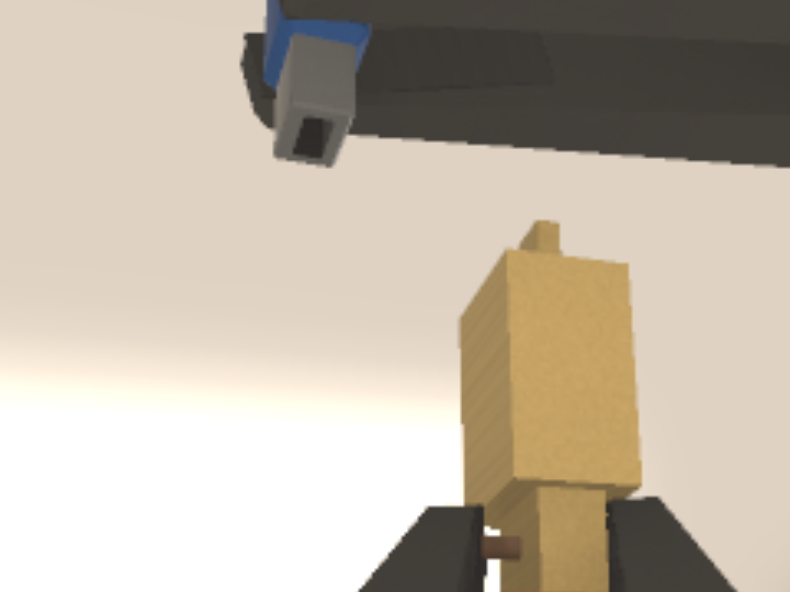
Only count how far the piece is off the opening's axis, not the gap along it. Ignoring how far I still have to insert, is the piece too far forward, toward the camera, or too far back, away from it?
It's too far back.

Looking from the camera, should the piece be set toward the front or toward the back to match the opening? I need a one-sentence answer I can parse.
It should be set toward the front.

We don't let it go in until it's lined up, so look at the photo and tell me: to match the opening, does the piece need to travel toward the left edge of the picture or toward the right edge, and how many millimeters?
Toward the left edge, 26.5 mm

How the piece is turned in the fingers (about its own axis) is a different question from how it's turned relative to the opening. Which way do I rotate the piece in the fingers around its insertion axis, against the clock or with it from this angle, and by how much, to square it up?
Against the clock, 20°

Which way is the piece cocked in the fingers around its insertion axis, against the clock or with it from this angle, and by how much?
With the clock, 20°

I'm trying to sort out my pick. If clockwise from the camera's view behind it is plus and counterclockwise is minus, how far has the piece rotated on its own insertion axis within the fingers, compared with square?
20°

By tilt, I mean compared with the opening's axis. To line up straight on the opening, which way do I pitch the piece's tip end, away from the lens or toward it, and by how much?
Away from the lens, 2°

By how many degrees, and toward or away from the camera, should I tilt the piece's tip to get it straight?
2 degrees, away from the camera.
